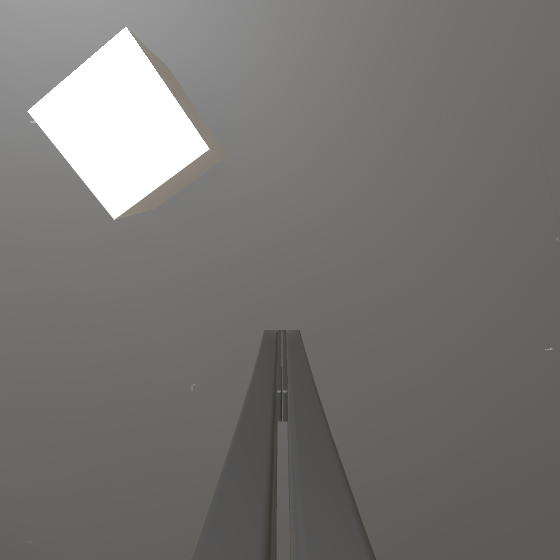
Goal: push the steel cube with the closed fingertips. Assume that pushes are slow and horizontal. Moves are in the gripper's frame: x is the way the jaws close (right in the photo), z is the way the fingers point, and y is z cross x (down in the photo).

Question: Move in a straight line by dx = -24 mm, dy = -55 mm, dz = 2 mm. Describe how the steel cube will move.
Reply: It slides, and turns counterclockwise by about 35° (seen from above).
